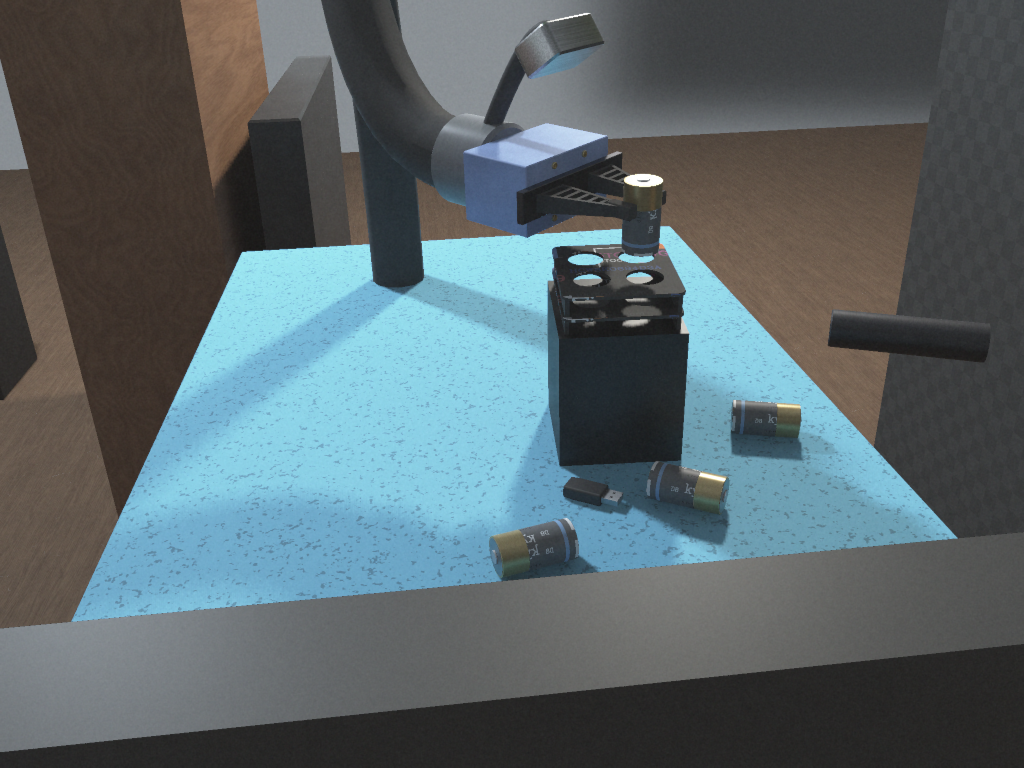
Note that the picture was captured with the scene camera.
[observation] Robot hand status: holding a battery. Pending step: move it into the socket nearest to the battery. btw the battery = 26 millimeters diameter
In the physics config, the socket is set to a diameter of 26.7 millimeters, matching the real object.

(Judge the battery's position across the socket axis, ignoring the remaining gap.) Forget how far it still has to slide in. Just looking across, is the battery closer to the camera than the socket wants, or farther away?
farther away
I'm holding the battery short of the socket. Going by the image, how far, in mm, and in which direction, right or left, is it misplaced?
4.4 mm, left
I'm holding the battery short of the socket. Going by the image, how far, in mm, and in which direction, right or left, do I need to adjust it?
4.4 mm, right
